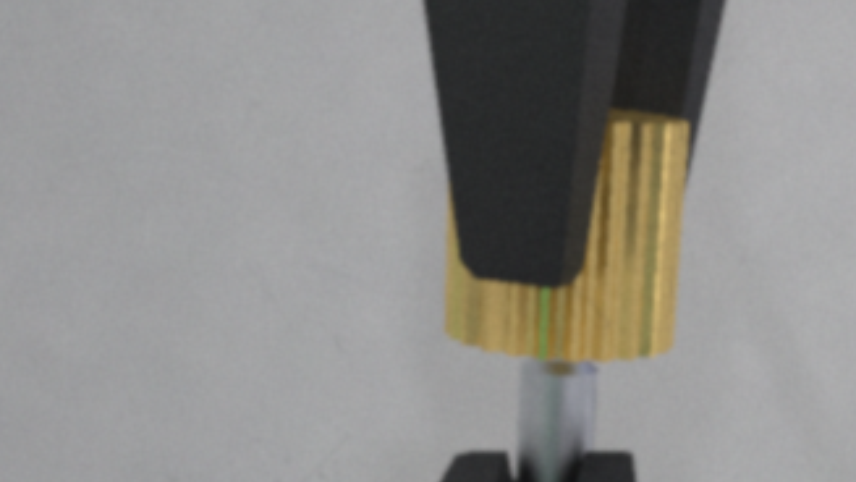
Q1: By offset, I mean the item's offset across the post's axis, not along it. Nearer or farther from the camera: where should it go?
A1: farther
